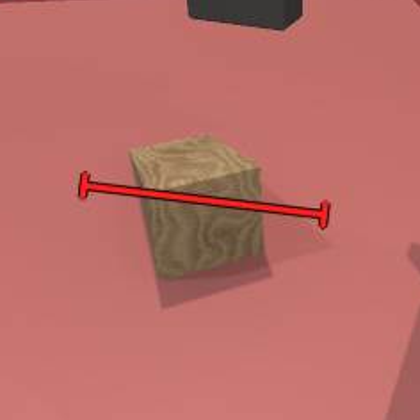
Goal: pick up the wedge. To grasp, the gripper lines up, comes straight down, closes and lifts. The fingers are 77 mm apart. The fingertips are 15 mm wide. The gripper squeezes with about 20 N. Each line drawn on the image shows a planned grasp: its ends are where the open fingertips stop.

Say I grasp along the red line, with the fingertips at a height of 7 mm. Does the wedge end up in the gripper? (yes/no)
yes
